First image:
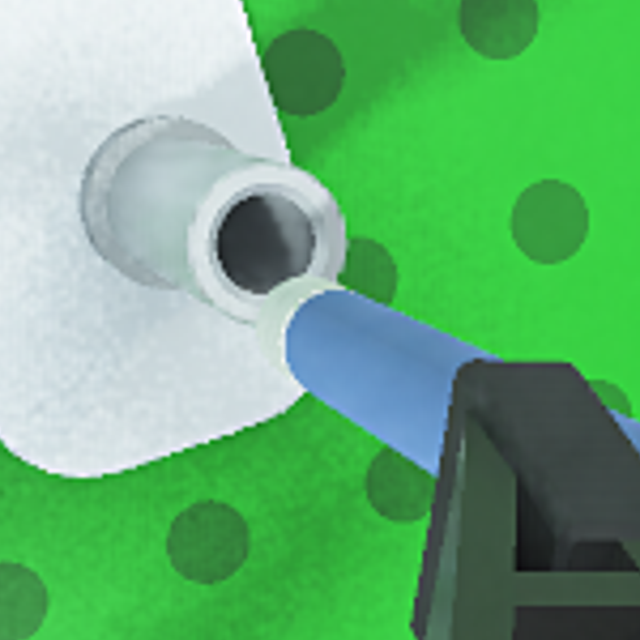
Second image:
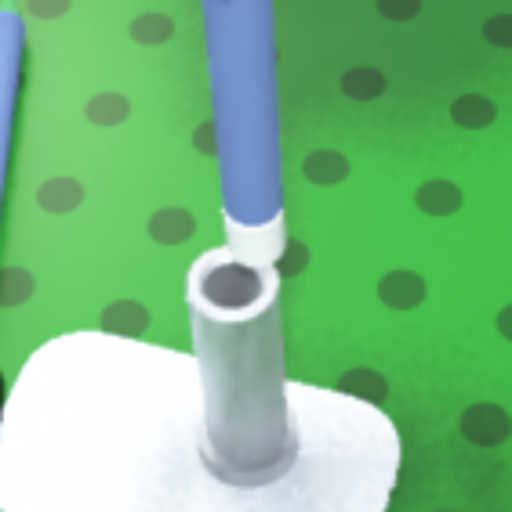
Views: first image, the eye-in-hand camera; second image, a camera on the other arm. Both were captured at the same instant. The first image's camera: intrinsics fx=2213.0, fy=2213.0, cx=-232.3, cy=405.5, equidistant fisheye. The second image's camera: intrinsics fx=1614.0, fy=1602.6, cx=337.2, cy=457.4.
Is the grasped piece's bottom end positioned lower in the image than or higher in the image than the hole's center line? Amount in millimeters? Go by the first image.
Lower, 5 mm

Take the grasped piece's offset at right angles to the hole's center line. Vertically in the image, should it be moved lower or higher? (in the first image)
Higher
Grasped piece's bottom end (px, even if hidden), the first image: (303, 325)
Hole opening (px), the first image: (268, 245)
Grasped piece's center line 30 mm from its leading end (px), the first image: (408, 383)
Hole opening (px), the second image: (232, 281)
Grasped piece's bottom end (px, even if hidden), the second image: (256, 247)
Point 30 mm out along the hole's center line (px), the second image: (219, 156)
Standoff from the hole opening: 13 mm
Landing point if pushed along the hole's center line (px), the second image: (260, 297)
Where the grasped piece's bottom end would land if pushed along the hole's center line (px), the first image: (268, 306)
